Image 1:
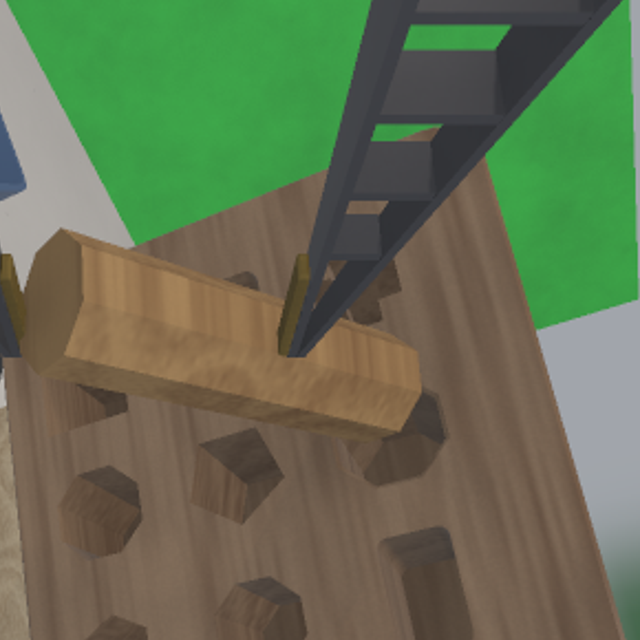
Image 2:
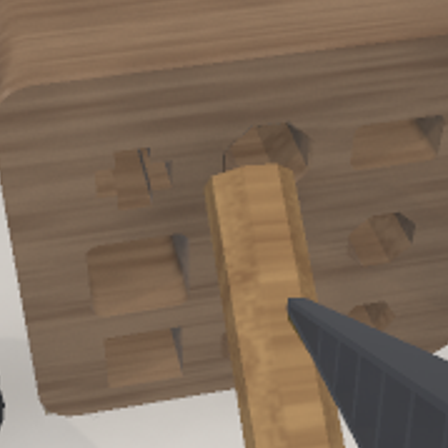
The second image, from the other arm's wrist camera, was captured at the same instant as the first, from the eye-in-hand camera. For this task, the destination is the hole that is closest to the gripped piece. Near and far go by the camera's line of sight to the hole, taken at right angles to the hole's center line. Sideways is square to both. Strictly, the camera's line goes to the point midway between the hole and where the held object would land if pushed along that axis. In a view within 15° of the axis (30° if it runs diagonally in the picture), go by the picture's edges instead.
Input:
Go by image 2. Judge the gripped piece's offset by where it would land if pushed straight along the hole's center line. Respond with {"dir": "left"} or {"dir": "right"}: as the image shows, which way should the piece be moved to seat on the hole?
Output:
{"dir": "right"}
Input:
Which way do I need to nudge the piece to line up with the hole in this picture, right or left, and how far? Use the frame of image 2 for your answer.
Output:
Right, 6.5 mm
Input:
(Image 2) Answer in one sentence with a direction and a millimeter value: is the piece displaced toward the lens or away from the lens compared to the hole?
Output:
It is displaced 3.0 mm toward the lens.
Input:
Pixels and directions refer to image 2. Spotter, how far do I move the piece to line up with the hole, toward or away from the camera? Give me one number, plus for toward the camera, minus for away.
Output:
-3.0 mm
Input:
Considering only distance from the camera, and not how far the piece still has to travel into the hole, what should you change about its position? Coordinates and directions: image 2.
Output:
Move it farther from the camera
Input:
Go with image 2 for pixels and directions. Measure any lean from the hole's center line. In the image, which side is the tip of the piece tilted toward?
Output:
Right
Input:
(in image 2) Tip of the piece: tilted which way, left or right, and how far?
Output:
12° to the right
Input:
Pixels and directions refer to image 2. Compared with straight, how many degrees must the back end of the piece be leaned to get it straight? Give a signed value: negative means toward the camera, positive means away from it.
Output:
-30°
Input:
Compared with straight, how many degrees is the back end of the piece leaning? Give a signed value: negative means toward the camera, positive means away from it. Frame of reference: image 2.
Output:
+30°
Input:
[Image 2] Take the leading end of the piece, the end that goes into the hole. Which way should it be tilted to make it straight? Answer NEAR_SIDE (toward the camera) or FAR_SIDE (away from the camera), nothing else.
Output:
FAR_SIDE
